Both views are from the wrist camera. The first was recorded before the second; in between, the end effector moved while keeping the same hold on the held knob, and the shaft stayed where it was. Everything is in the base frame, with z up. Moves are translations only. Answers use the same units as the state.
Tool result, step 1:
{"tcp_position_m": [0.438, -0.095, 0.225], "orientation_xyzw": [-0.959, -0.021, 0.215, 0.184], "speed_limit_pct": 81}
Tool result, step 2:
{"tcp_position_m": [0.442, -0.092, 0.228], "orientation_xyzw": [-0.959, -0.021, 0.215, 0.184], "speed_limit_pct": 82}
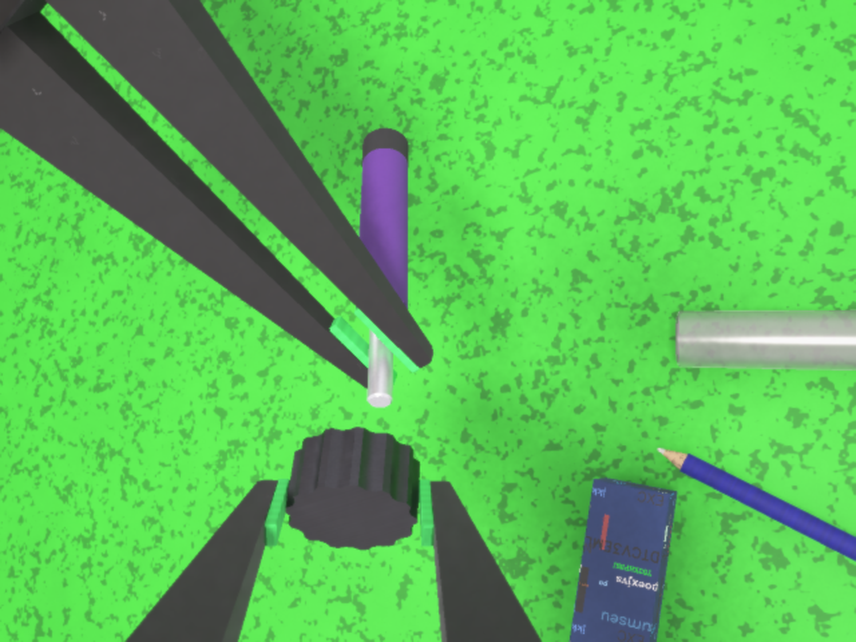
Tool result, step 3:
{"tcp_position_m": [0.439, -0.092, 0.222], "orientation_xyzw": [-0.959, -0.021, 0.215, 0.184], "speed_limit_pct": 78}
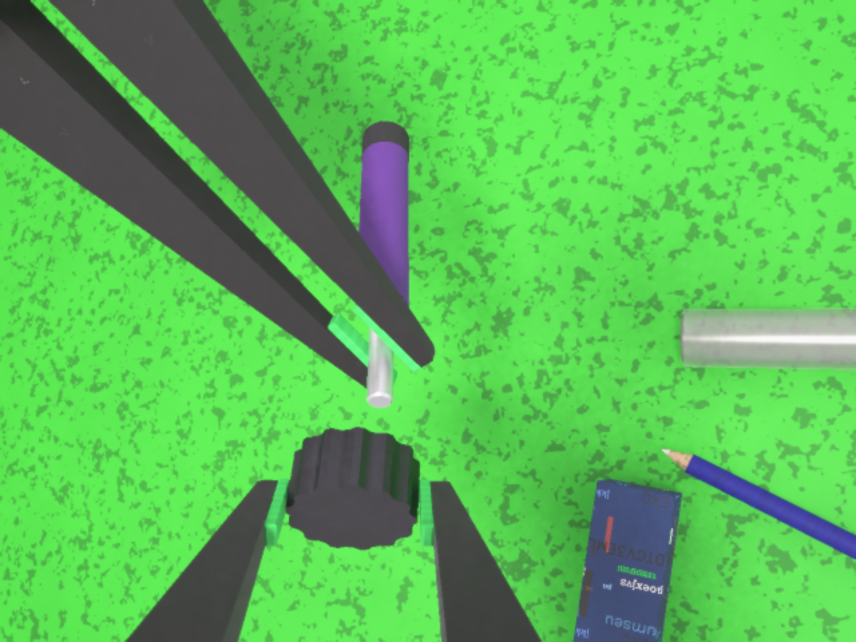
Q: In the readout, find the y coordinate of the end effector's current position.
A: -0.092

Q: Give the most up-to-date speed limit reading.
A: 78%

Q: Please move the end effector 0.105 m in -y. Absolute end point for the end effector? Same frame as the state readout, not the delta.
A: [0.439, -0.197, 0.222]
